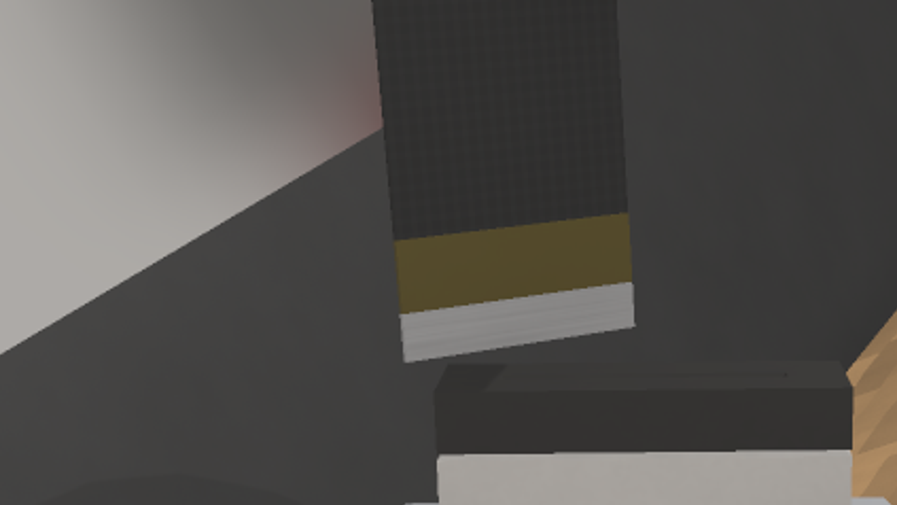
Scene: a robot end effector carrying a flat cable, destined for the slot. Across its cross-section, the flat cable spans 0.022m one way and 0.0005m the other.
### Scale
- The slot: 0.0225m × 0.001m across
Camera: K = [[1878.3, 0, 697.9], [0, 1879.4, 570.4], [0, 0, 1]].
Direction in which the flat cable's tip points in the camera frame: [0.04, 0.95, 0.31]
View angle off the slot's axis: 79 degrees

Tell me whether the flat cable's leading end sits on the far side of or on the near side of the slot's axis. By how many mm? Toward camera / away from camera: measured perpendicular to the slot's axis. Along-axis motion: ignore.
10.9 mm to the far side

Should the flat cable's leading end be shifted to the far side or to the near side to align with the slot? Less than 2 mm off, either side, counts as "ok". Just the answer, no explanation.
Near side
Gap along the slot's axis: 0.8 mm
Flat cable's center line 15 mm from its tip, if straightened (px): (517, 165)
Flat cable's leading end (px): (523, 343)
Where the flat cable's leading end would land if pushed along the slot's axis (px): (523, 352)

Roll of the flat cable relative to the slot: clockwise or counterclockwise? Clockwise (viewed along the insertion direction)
Counterclockwise
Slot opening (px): (644, 375)

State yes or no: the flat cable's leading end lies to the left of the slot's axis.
Yes

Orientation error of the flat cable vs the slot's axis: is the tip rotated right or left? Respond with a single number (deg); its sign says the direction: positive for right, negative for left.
2

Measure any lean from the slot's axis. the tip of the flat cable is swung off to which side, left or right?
right
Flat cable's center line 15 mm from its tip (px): (510, 165)
